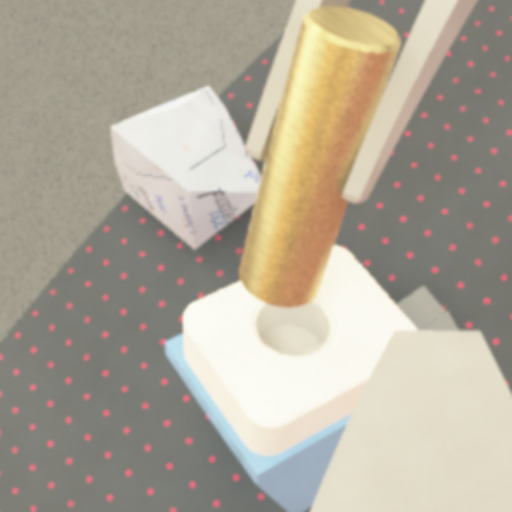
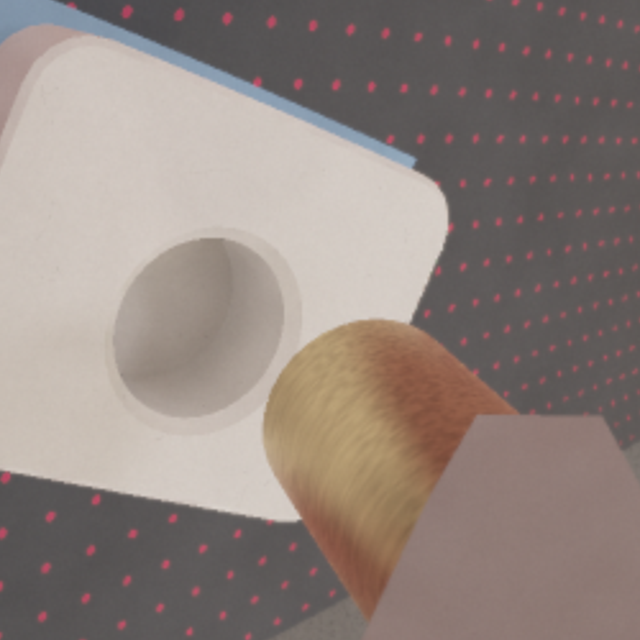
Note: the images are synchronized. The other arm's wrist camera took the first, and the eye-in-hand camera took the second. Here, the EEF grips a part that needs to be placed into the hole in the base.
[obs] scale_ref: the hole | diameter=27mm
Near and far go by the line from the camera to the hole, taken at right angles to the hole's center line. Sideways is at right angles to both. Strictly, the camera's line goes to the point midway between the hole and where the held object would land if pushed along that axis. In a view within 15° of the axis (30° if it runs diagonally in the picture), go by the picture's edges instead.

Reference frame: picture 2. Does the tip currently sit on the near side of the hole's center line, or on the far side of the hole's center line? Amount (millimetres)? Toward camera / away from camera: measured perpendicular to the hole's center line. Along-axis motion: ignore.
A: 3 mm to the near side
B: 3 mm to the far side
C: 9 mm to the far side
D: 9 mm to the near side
C
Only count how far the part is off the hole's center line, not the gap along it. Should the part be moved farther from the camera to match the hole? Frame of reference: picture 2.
No
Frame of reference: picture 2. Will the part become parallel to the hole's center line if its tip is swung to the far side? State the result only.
no
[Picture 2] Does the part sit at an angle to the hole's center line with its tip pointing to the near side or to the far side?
far side
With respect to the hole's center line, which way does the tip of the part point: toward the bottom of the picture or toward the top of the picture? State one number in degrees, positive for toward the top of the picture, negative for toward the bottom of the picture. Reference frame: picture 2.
7.5
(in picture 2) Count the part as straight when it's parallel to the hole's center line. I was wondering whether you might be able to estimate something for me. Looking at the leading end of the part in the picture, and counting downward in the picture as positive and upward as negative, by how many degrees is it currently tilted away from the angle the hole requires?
-7.5°
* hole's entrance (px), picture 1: [293, 321]
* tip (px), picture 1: [279, 282]
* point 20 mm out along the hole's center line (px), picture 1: [299, 285]
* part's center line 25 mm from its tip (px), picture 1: [295, 220]
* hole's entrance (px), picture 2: [206, 334]
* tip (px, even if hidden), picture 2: [361, 415]
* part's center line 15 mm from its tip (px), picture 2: [404, 465]
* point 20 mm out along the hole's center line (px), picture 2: [271, 382]
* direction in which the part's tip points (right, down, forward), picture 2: [-0.46, -0.44, 0.77]
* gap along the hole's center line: 28 mm
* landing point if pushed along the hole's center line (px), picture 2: [261, 345]
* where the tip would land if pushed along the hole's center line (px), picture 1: [272, 333]
